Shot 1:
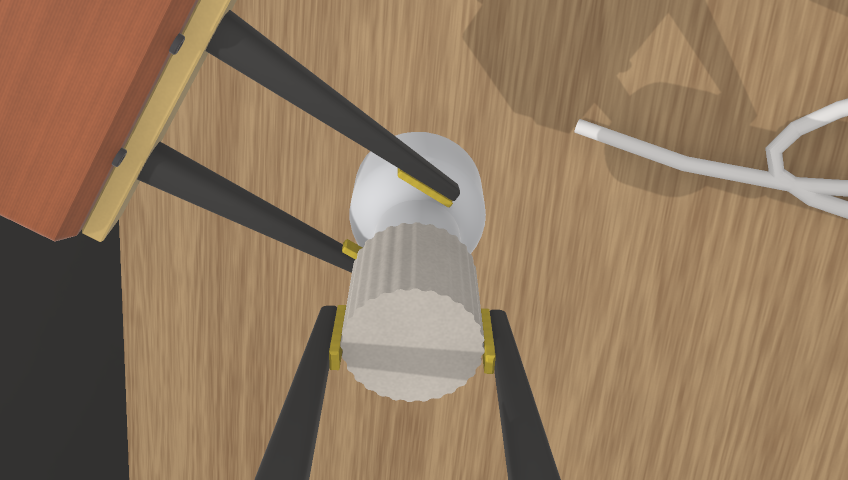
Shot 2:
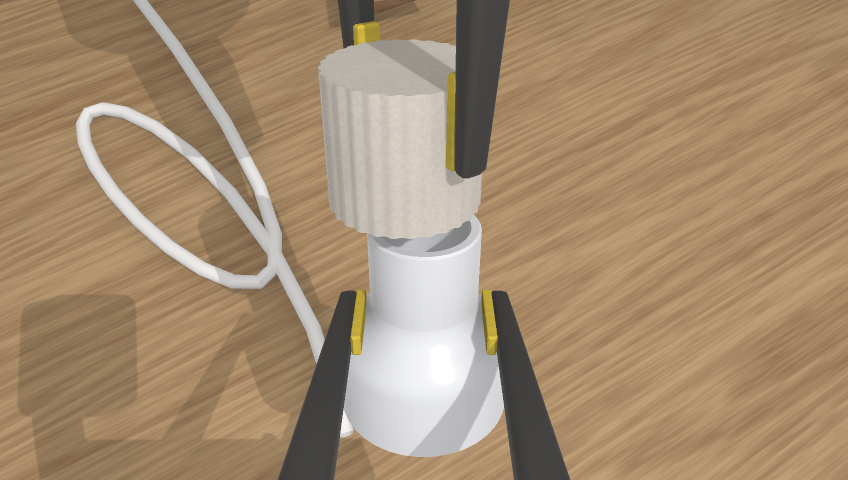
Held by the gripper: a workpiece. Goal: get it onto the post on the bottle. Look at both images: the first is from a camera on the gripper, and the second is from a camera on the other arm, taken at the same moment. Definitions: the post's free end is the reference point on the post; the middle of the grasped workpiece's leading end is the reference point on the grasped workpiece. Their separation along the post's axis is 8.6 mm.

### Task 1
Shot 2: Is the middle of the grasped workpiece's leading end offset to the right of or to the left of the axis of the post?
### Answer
Left

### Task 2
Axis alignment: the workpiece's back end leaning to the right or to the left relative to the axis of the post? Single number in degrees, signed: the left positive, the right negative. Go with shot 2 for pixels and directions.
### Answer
0

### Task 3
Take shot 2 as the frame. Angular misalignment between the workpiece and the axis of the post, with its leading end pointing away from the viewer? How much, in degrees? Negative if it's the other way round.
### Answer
0

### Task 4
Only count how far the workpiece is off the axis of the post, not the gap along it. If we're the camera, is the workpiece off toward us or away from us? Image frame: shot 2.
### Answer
toward us
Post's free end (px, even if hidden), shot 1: [416, 274]
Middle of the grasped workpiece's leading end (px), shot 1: [414, 276]
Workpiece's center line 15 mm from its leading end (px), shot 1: [413, 312]
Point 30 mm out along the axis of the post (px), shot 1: [414, 347]
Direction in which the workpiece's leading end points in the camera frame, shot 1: [0.00, -0.50, 0.86]
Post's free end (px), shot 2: [424, 225]
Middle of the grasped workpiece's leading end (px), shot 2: [404, 198]
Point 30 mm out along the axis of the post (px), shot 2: [424, 92]
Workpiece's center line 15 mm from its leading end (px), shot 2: [403, 130]
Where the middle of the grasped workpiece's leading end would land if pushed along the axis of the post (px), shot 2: [405, 233]
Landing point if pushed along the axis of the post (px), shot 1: [414, 258]
